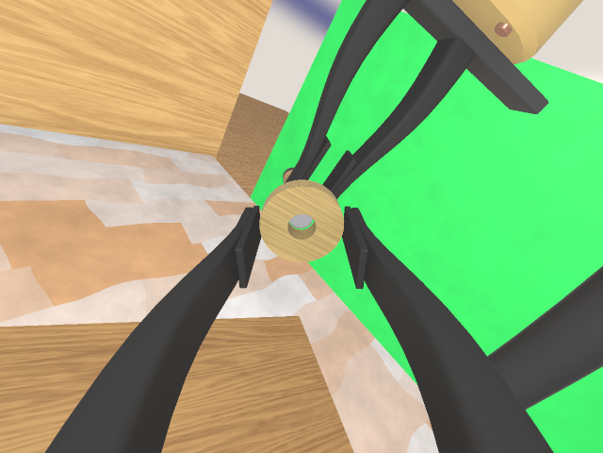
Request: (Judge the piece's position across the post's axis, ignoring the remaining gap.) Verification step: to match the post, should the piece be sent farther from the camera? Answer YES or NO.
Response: YES
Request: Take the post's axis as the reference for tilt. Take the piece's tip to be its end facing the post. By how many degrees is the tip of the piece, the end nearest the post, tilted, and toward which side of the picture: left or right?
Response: 4.0° to the right
